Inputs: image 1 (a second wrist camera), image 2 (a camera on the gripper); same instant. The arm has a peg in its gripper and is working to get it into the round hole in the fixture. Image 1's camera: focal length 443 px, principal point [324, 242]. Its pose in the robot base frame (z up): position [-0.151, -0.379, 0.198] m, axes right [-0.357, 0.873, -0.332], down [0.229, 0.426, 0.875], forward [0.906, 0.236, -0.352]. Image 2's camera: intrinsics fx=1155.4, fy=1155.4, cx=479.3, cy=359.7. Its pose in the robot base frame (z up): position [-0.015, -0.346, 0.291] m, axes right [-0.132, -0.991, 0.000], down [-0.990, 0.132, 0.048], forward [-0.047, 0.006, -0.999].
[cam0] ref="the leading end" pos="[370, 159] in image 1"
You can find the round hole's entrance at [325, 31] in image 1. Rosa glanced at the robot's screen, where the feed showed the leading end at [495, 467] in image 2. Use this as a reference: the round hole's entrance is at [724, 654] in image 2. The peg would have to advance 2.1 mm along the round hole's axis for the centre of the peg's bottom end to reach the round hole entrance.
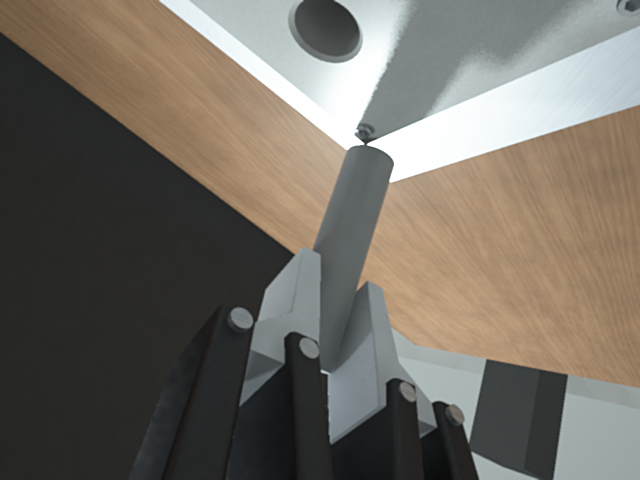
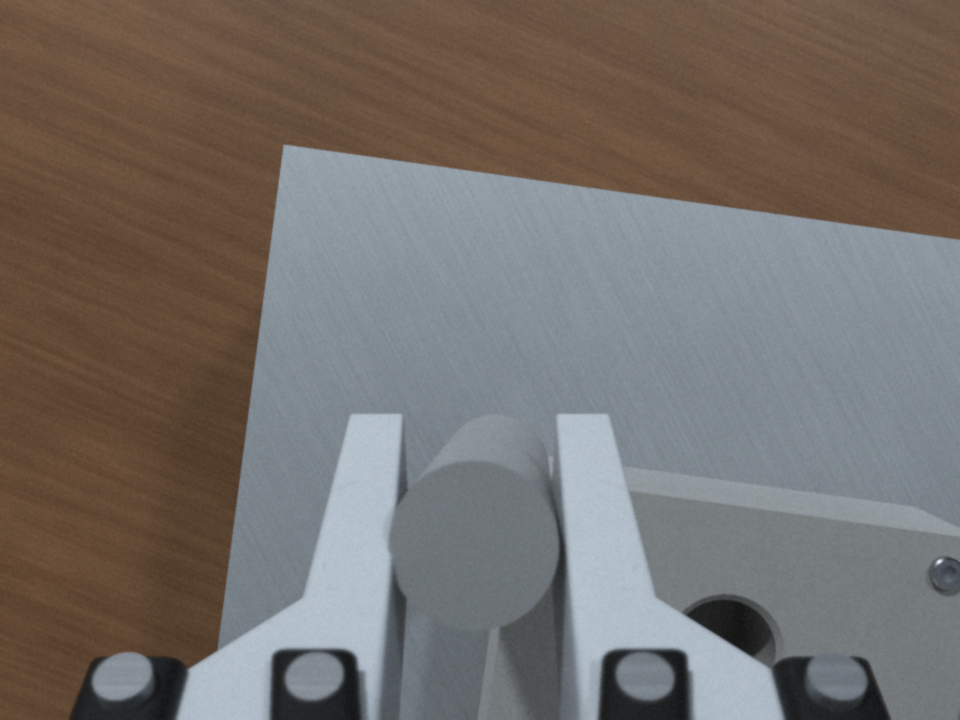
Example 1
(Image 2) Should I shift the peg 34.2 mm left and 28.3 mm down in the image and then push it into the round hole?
Not yet. That move goes the wrong way. Tilt the peg's back end 2.6° right, pivoting on its leading end. Move the peg 34.2 mm right and 28.3 mm down in the image. Then slide it straight in.
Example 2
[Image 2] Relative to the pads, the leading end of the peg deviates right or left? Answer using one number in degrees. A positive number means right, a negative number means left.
+2.6
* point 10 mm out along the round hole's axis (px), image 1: [310, 64]
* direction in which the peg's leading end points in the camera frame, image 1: [0.31, -0.90, 0.31]
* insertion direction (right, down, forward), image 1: [0.33, -0.87, 0.35]
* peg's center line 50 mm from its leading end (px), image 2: [480, 520]
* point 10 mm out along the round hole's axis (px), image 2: [739, 675]
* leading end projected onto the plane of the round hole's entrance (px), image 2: [495, 465]
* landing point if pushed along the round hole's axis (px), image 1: [372, 153]
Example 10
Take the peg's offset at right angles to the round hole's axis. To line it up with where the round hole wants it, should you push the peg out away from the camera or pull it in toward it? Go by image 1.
Pull in
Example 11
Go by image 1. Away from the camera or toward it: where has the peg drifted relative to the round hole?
Away from it
